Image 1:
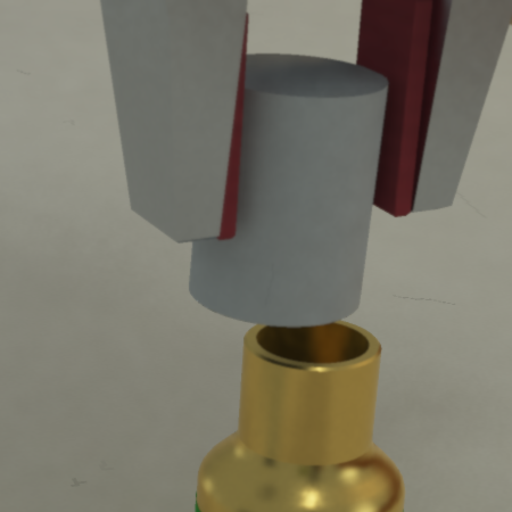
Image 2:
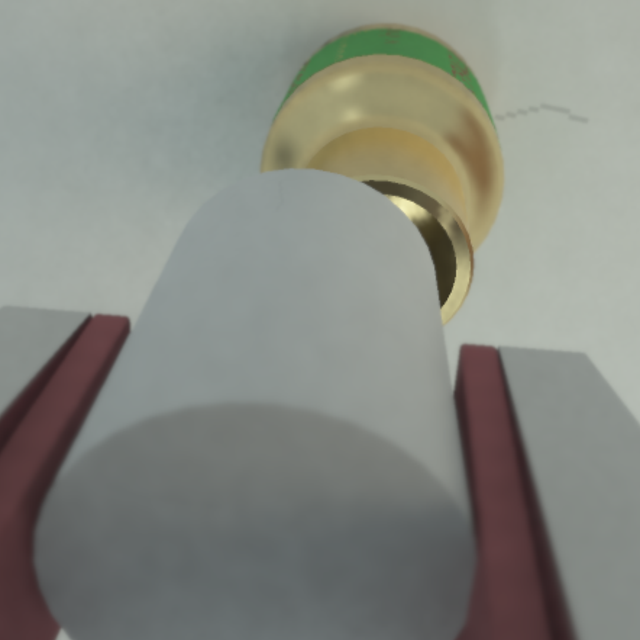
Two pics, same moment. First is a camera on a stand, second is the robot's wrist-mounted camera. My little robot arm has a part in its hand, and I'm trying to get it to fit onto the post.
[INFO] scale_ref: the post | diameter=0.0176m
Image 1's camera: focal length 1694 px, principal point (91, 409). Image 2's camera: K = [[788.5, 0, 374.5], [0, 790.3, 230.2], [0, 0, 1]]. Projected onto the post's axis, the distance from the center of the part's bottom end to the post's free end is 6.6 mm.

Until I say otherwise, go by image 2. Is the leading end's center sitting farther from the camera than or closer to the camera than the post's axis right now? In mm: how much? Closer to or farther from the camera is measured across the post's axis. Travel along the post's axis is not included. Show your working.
Image 2: leading end at (303, 291), post at (375, 268)
Image 1: leading end at (273, 295), post at (312, 340)
Let g be the gap along the axis, d the offset away from image 2's camera, and s the offset to the right in image 2
s ≈ -5.7 mm
In image 2 it looks 2.3 mm out along the axis: 0.47 g + 0.88 d + 0.08 s = 2.3
In image 1 it looks 5.3 mm out along the axis: 0.92 g - 0.34 d + 0.18 s = 5.3
Solving: g = 6.7 mm, d = -0.5 mm
Final answer: 0.5 mm closer

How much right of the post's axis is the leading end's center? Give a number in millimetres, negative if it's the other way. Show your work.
Leading end at (303, 291), post at (375, 268)
Gap along the axis ≈ 6.6 mm
Pushed straight on, it lands at (312, 254)
Its miss has a component of 64.5 px left
Scale that way ≈ 11.29 px/mm
Offset = 64.5 / 11.29 = 5.7 mm
Final answer: -5.7

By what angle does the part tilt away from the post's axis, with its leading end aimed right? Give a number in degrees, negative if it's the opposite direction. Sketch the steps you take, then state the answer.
Leading end at (303, 291)
20 mm back along its center line: (275, 465)
If it were straight, that would be at (263, 463)
The difference has a component of 12.6 px right
At about 17.32 px/mm, that's 12.6 / 17.32 = 0.7 mm
Its rear end leans asin(0.7 / 20) = 2° that way, so its leading end points left
Final answer: -2

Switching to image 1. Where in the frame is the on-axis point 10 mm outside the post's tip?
(318, 267)

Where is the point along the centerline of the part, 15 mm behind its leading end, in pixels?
(285, 180)

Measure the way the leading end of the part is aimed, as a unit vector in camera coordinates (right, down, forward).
[-0.05, 0.91, 0.42]

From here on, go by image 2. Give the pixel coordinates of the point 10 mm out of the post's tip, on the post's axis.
(371, 329)

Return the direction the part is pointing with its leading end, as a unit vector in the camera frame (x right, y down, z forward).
[0.00, -0.43, 0.90]

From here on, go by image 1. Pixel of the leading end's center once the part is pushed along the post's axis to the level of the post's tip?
(270, 344)

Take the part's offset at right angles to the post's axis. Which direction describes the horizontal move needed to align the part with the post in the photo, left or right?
Right

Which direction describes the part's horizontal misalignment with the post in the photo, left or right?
Left
